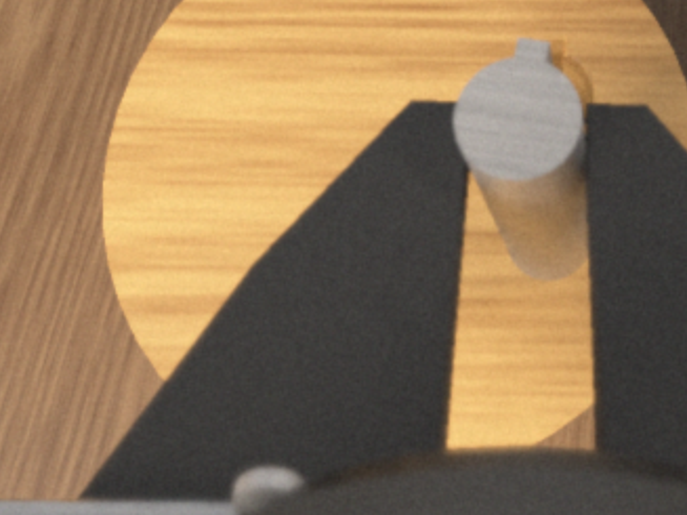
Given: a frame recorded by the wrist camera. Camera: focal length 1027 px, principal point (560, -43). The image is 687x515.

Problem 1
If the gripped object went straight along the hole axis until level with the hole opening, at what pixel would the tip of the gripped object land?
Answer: (549, 236)

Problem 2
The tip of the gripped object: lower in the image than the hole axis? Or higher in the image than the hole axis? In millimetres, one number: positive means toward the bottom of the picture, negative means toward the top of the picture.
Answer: 24

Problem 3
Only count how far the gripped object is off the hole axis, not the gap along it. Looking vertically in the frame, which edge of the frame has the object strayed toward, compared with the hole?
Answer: The bottom edge

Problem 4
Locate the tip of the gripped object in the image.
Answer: (549, 235)

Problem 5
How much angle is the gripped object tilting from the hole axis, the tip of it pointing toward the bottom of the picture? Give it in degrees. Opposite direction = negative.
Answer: 2

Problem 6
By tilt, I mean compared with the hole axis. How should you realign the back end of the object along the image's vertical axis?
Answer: Tilt it down

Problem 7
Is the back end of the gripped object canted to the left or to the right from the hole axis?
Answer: left

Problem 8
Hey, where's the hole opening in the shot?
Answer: (547, 94)

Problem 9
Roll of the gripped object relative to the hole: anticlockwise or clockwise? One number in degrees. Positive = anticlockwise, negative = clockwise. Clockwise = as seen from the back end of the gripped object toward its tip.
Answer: -10

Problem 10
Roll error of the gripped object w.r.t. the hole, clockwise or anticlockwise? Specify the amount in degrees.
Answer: clockwise, 10°

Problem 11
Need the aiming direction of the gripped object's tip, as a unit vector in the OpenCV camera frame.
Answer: [0.05, 0.46, 0.89]

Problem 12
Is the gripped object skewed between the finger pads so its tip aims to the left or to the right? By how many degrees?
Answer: right, 5°

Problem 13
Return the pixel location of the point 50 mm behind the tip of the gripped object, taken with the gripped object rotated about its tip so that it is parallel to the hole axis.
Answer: (560, 155)

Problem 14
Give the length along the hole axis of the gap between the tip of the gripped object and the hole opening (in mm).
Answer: 1 mm
